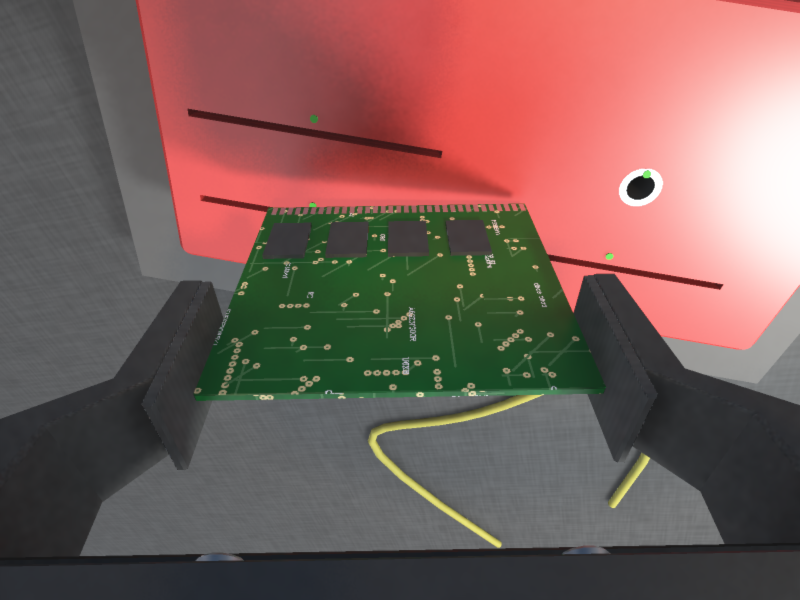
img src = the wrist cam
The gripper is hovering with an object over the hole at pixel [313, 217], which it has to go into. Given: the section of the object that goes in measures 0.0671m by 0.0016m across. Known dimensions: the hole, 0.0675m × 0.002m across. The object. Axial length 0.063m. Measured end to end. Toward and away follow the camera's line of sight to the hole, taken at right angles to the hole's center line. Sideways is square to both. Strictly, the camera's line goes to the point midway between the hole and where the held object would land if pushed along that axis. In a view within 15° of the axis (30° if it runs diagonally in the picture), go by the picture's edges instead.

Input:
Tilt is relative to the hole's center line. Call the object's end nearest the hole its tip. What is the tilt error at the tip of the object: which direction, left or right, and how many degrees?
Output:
Left, 8°
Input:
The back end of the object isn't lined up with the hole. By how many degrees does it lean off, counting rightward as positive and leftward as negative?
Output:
+8°
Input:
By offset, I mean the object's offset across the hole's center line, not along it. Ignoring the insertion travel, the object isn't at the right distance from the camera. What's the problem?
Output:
It's too close to the camera.
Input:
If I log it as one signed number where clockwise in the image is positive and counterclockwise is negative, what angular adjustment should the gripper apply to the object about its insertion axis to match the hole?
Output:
7°
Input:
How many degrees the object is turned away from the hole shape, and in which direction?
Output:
7° counterclockwise
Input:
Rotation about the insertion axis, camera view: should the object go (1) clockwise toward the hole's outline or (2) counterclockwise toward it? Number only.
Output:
1
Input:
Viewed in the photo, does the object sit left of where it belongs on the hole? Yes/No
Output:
No
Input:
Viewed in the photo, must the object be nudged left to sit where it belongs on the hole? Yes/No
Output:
Yes
